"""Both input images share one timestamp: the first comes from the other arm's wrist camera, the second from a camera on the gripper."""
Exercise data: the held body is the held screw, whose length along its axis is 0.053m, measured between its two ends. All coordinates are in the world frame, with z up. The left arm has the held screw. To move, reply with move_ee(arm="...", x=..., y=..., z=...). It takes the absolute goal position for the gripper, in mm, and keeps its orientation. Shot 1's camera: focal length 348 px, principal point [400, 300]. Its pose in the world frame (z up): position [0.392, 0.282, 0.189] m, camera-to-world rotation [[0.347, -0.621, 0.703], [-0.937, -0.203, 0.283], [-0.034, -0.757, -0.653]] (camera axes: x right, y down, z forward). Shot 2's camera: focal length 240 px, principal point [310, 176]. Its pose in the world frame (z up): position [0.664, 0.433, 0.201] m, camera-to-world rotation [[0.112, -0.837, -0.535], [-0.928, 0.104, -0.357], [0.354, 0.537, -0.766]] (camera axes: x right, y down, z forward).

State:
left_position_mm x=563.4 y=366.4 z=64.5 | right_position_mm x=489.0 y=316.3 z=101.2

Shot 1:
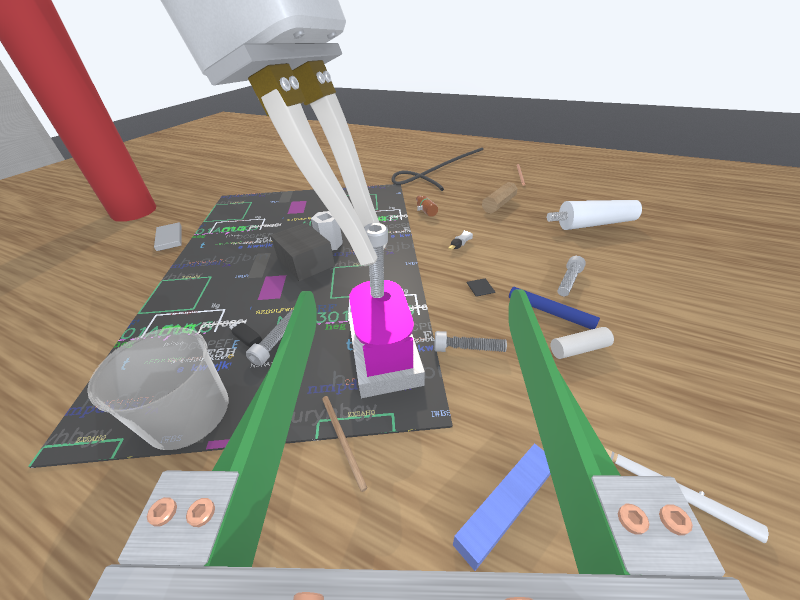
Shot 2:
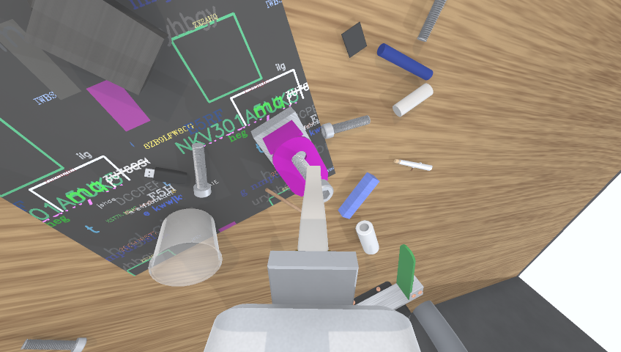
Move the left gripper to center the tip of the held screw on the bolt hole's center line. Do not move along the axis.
move_ee(arm="left", x=564.0, y=362.3, z=64.5)
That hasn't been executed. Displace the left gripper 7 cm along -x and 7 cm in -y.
move_ee(arm="left", x=493.4, y=296.4, z=64.5)
